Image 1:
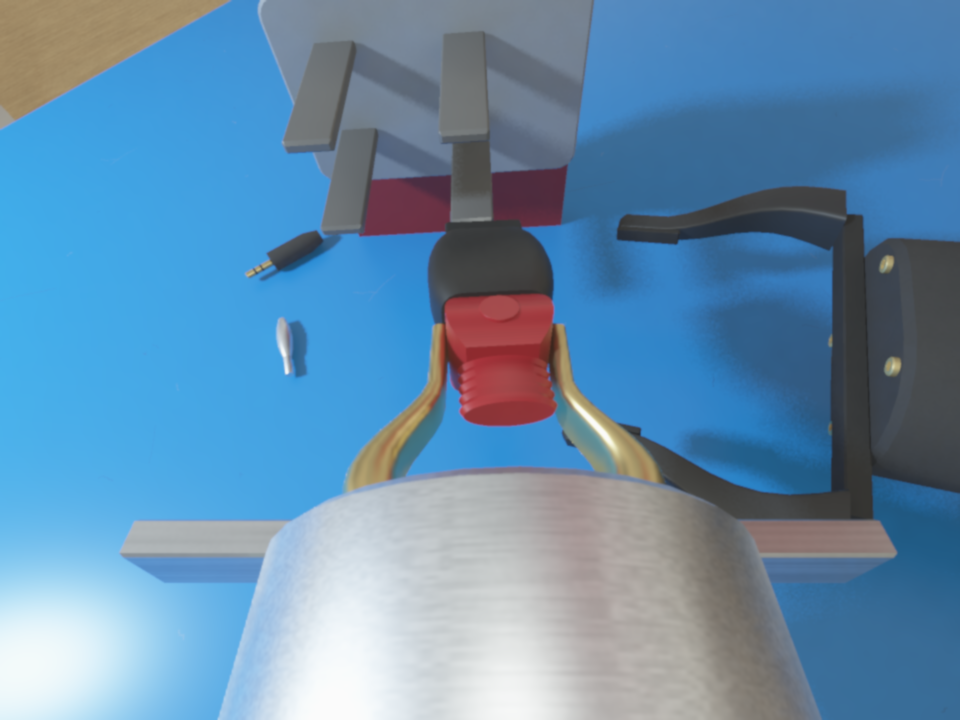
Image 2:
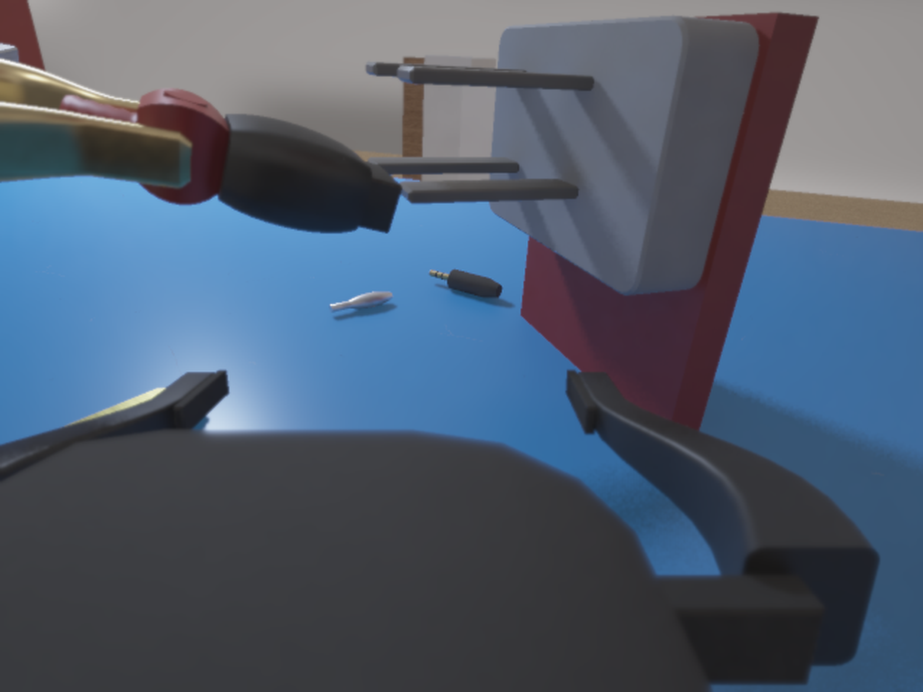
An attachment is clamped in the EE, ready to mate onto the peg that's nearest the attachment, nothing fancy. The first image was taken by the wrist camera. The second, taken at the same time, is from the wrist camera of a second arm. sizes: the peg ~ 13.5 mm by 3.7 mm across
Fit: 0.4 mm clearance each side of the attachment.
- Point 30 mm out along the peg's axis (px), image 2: (291, 195)
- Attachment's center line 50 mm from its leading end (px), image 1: (498, 343)
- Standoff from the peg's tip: 6.2 mm
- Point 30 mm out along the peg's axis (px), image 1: (473, 299)
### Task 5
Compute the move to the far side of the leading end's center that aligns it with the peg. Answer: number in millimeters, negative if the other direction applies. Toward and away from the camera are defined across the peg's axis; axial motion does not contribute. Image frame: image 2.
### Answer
2.9
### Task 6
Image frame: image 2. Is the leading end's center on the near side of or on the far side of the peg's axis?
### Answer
Near side
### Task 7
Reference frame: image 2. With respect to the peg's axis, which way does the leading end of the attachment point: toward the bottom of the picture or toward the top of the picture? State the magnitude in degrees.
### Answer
Down, 15°
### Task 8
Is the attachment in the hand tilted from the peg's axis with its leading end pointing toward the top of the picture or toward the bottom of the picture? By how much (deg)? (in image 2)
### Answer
Down, 15°
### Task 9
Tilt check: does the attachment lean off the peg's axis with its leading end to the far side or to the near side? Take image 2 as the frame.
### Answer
Far side
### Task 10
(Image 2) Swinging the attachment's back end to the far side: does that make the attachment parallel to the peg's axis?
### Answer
Yes
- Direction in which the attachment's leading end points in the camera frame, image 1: [-0.07, -0.67, 0.74]
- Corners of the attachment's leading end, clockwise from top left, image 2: (378, 164), (403, 186), (388, 235), (366, 208)
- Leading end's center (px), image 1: (482, 240)
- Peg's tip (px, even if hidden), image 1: (472, 224)
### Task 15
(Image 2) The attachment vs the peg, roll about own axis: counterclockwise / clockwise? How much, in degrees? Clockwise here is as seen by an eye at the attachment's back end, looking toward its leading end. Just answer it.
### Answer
Clockwise, 3°
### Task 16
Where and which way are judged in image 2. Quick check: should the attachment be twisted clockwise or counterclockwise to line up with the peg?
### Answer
counterclockwise
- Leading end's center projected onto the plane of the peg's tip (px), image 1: (482, 225)
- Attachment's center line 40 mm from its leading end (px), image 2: (226, 157)
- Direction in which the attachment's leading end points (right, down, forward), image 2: [0.86, 0.11, 0.50]
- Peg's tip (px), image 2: (402, 192)
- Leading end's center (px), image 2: (383, 198)
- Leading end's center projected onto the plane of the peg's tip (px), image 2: (405, 197)
